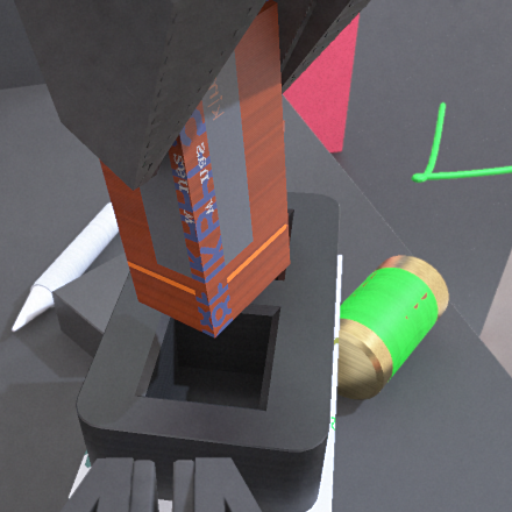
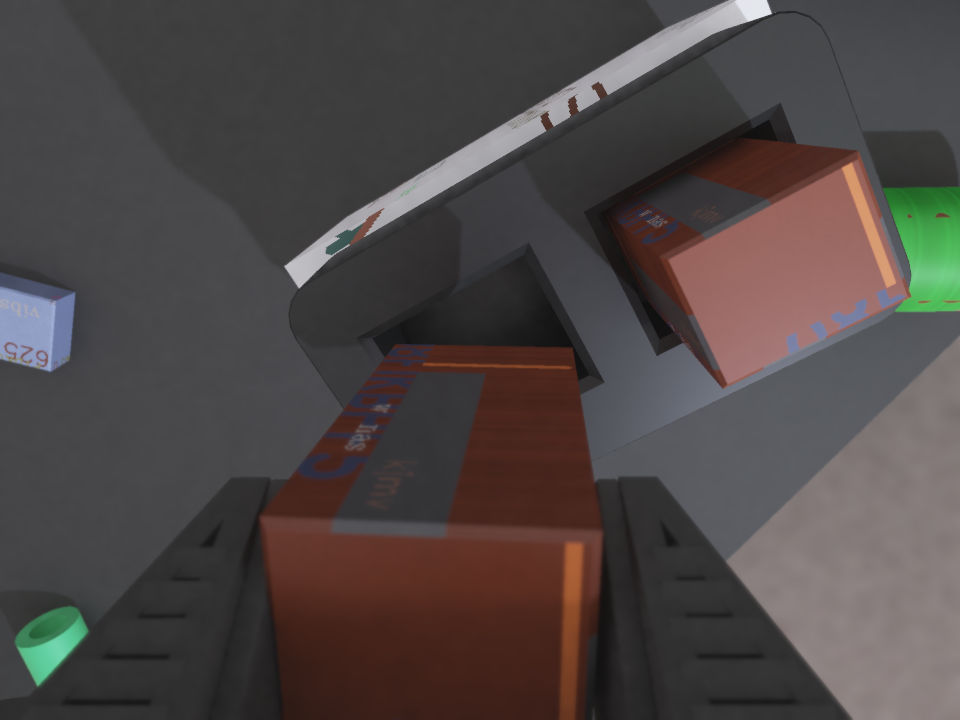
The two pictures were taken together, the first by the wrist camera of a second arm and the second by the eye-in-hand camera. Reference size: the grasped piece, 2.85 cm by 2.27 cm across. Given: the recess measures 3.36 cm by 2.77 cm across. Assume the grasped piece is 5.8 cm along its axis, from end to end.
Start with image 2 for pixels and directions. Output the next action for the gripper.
Swing the grasped piece's rear end 4.6 degrees right and 3.8 degrees away from the camera, pivoting on its leading end. Roll it 29.2 degrees counterclockwise, as seen from its rear end. Then push it straight in.
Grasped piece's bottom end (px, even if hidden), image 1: (215, 285)
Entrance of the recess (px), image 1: (212, 348)
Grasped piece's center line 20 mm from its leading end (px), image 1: (203, 212)
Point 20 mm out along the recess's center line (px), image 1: (210, 287)
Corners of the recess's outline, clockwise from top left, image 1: (173, 301), (272, 310), (258, 403), (144, 390)
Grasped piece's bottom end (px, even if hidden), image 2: (483, 410)
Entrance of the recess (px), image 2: (481, 360)
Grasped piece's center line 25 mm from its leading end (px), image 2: (468, 475)
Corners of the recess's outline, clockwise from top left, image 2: (370, 341), (524, 256), (591, 378), (443, 453)
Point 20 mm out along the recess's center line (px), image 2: (481, 401)
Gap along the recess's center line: 21.1 mm
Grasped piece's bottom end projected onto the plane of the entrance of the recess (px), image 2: (483, 366)
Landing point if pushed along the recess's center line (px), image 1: (216, 349)
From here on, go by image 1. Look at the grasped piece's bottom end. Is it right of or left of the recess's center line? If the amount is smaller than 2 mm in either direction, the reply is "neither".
neither
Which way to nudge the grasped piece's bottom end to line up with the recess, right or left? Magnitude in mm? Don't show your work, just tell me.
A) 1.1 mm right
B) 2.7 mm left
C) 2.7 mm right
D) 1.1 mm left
D
